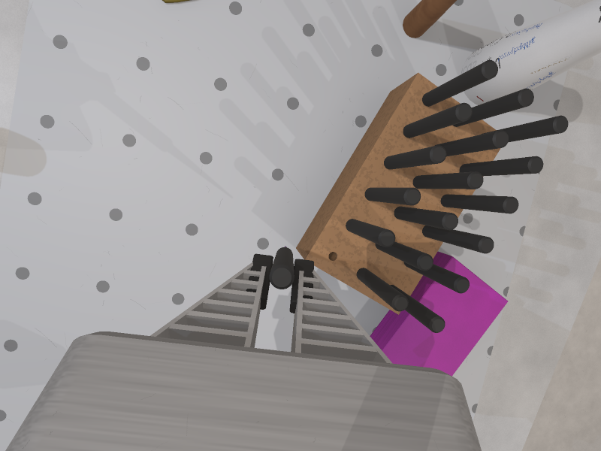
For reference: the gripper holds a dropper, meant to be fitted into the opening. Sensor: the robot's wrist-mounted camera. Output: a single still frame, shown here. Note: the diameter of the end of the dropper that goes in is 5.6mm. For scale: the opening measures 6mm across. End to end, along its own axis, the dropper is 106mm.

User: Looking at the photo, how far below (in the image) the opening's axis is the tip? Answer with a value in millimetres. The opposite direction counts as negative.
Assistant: -7.2

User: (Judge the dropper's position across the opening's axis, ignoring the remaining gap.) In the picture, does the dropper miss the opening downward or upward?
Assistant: It misses upward in the picture.

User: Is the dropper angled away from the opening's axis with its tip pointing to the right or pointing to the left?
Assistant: Right

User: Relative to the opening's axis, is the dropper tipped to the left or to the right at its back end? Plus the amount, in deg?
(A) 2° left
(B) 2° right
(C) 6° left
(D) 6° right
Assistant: C

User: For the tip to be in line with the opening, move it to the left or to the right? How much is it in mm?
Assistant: Right, 31.6 mm

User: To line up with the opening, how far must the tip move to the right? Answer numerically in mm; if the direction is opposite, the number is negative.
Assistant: +31.6

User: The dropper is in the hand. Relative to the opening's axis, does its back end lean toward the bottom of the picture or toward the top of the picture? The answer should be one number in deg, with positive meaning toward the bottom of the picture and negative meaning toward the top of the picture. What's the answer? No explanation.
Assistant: -4

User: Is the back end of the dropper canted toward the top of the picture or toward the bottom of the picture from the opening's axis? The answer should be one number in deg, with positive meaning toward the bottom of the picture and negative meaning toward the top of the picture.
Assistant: -4
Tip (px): [285, 246]
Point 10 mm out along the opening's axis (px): [336, 259]
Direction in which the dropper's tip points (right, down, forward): [-0.03, -0.04, 1.00]
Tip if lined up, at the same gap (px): [333, 256]
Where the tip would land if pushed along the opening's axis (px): [285, 246]
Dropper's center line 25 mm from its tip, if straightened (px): [289, 253]
